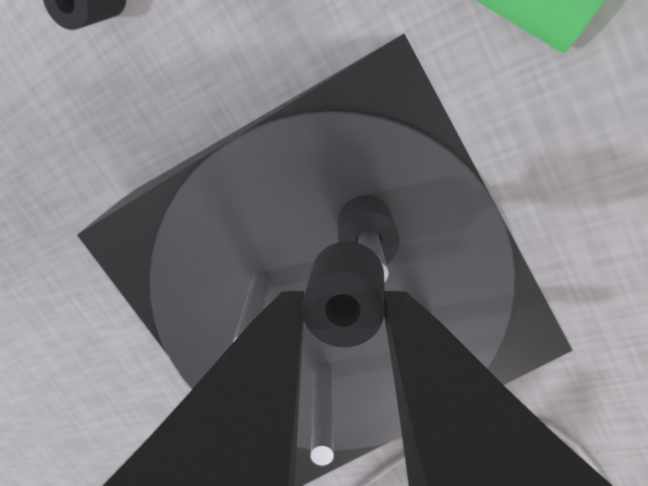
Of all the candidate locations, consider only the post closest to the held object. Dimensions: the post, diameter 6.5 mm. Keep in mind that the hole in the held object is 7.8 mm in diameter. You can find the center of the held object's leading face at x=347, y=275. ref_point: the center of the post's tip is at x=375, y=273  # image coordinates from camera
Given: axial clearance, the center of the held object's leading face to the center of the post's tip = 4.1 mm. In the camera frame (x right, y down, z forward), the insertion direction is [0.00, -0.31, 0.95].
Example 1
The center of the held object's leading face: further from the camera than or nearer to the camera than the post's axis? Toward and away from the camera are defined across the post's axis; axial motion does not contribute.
Nearer
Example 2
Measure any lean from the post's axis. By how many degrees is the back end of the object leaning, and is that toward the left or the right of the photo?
5°, toward the left.
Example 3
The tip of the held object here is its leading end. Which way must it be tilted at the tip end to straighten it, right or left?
left
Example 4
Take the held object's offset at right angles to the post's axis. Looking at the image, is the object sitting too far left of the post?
Yes
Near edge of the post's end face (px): x=374, y=262
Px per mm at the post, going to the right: 3.9
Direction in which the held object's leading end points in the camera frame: [0.09, -0.32, 0.94]
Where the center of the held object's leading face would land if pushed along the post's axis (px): x=347, y=269
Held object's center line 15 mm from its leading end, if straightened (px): x=349, y=299
